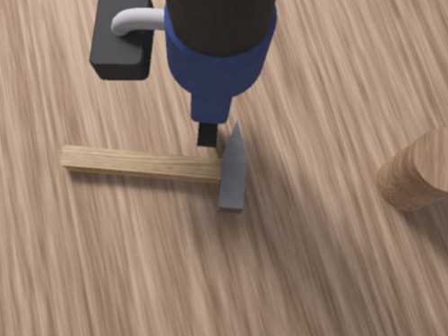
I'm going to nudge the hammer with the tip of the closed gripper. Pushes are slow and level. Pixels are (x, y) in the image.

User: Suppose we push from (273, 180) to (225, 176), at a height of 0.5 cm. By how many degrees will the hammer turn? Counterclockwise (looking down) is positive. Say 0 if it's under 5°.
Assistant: 0
